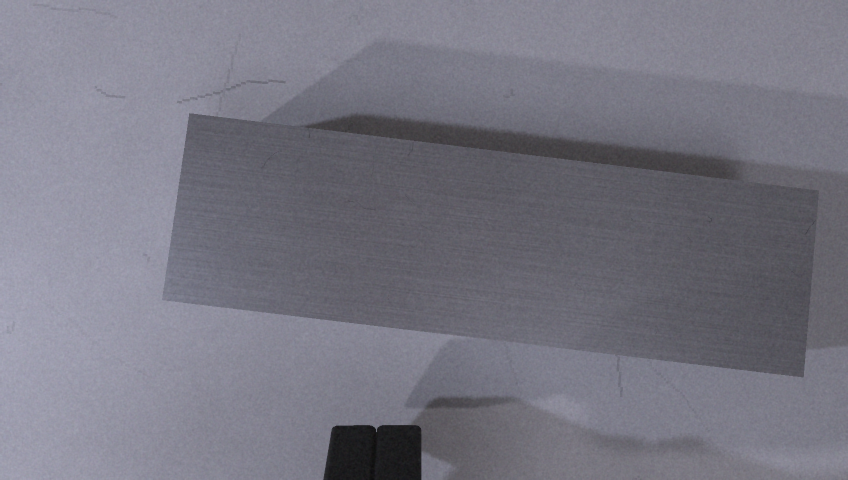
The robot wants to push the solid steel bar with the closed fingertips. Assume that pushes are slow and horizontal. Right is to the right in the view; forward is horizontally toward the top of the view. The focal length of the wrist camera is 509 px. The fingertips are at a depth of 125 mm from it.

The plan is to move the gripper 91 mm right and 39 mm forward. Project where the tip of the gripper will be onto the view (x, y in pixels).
[739, 282]

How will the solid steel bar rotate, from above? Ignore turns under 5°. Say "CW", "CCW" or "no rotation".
CCW

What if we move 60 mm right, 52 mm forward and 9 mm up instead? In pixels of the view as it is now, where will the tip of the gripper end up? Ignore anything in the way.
[631, 226]

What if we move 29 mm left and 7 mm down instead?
[268, 432]

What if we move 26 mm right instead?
[483, 439]
